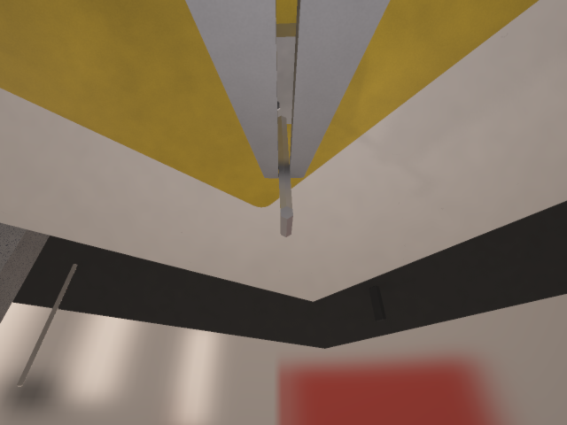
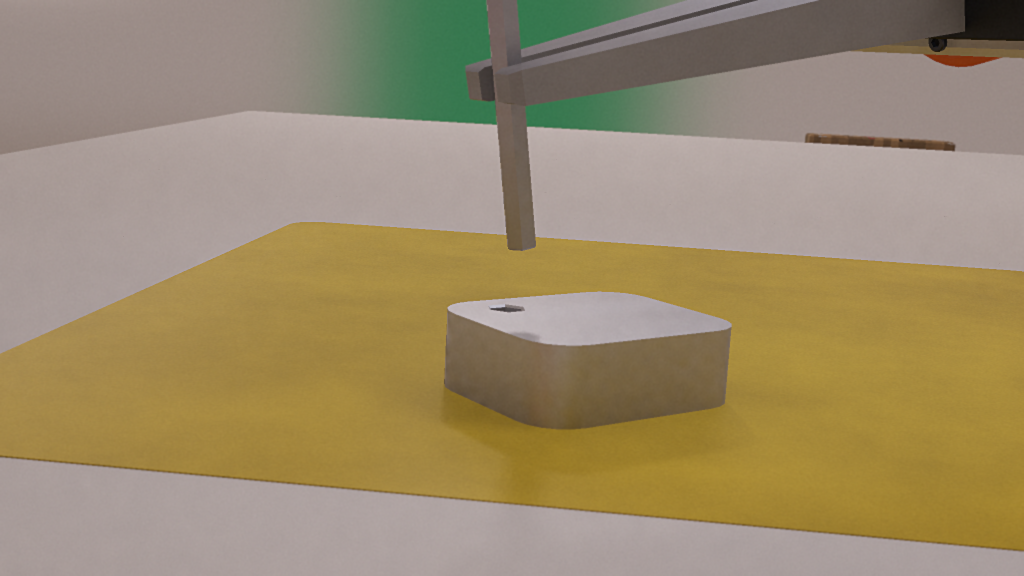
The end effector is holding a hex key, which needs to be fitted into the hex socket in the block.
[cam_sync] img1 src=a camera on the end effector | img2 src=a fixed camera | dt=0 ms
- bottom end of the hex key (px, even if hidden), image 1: [281, 119]
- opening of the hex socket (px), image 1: [274, 105]
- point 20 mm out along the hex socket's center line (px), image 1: [274, 124]
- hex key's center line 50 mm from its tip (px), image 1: [285, 187]
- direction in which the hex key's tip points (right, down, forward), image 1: [-0.04, -0.90, 0.44]
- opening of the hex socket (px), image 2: [506, 308]
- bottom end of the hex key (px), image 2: [521, 247]
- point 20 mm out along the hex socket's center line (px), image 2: [511, 222]
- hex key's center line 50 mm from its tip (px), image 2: [503, 24]
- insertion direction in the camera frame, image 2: [-0.05, 0.98, 0.18]
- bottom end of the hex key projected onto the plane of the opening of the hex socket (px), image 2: [518, 311]
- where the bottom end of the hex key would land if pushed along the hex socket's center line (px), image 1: [280, 105]
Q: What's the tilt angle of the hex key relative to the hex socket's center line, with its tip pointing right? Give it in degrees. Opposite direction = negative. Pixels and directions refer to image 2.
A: 7.6
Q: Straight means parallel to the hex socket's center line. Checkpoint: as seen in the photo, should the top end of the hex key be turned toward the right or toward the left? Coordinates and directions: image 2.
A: right
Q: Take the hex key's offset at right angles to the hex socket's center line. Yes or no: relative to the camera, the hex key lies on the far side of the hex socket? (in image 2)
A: No
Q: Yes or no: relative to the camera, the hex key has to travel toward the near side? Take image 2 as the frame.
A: No
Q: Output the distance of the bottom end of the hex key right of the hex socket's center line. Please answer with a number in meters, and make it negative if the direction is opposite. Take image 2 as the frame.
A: 0.0027
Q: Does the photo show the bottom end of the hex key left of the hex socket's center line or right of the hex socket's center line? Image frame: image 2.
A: right
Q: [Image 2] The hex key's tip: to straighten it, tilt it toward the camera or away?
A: Toward, by 7.4°.
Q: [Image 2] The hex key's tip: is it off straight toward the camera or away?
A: Away, by 7.4°.
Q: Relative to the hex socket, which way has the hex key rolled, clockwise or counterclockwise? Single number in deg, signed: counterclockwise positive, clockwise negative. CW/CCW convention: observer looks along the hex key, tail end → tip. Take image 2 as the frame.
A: -1.6
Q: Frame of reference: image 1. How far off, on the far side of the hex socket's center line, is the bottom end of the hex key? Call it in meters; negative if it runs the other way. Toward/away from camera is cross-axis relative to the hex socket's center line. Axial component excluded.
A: -0.0003
